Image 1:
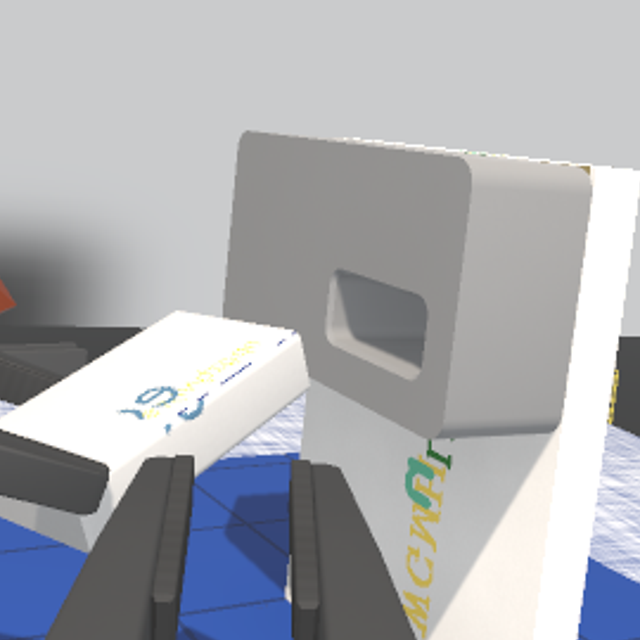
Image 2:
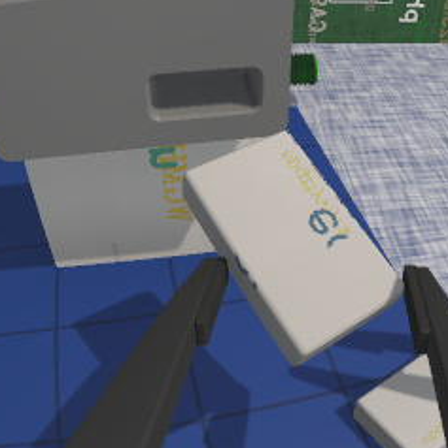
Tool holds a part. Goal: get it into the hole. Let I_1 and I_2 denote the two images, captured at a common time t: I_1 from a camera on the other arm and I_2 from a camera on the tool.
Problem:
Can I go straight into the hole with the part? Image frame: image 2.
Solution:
No. Swing the part's back end 19° left and 25° toward the camera, pivoting on its tip. Shift the part 3.7 mm left and 4.5 mm toward the camera. Then slide it straight in.
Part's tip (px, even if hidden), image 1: [241, 347]
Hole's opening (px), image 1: [372, 321]
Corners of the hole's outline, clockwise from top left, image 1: [333, 271], [426, 302], [417, 378], [326, 337]
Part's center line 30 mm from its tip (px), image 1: [118, 431]
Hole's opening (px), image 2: [205, 94]
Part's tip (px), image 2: [234, 161]
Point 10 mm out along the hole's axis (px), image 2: [208, 111]
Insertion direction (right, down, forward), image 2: [-0.25, -0.56, 0.79]
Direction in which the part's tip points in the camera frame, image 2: [-0.56, -0.74, 0.38]
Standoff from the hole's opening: 29.4 mm
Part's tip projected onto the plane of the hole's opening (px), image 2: [220, 104]
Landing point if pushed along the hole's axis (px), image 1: [383, 346]
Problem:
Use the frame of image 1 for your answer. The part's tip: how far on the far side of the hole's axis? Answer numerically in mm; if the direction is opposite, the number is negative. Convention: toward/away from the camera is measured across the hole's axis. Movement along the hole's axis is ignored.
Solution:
-3.4
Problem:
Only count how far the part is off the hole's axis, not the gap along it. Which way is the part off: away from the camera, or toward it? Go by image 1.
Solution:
toward
